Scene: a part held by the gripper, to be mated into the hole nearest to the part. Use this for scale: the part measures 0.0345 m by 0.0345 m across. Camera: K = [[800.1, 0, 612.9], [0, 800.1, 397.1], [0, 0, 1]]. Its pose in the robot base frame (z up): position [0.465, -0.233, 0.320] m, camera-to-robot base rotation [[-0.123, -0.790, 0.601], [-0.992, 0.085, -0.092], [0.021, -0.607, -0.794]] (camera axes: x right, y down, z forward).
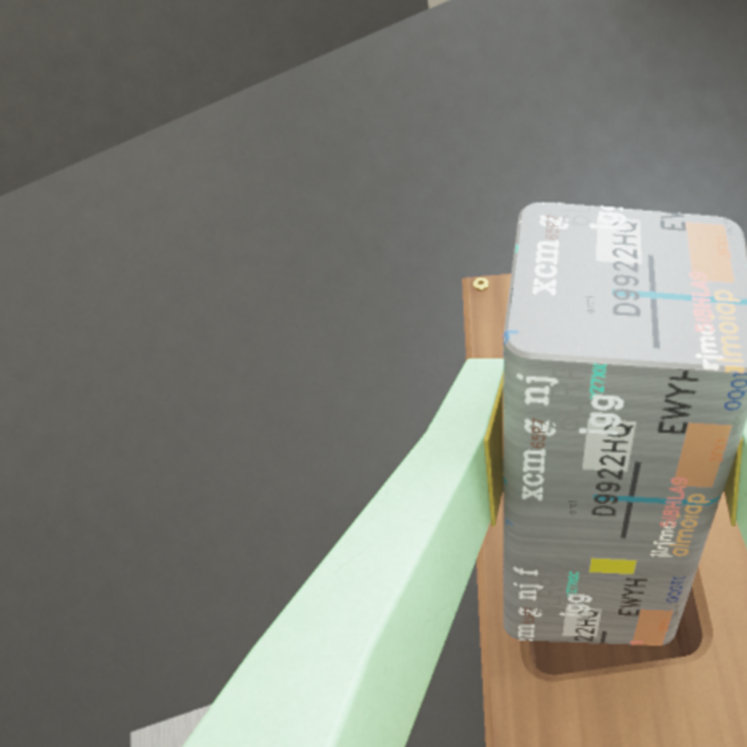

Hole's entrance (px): (608, 580)
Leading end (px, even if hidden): (590, 567)
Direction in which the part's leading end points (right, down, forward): [-0.10, 0.68, 0.72]
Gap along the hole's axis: 8.0 mm
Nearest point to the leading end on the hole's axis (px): (609, 563)
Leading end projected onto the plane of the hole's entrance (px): (590, 583)
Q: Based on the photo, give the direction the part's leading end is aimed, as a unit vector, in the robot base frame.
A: [-0.09, 0.09, -0.99]
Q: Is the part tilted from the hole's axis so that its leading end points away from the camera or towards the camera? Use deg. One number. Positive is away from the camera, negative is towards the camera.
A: -6
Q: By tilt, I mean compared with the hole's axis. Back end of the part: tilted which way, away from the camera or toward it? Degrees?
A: Away from the camera, 6°
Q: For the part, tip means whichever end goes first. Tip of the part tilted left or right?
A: Left
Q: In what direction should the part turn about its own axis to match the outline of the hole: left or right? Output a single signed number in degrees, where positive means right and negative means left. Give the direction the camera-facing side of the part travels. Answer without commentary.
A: 9
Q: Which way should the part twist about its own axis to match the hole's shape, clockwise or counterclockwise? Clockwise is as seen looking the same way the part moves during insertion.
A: Counterclockwise
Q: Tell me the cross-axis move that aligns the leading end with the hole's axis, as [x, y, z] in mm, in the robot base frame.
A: [0.3, -3.9, 0.0]
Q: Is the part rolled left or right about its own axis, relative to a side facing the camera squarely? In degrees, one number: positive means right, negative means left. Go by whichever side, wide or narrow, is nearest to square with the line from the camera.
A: 7
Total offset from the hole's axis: 3.9 mm
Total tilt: 7°
